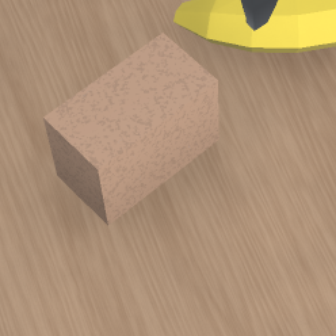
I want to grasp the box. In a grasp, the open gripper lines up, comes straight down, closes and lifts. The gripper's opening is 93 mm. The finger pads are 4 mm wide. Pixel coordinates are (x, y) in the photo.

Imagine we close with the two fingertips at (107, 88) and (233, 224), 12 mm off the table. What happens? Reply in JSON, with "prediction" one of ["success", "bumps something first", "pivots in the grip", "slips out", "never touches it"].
{"prediction": "success"}
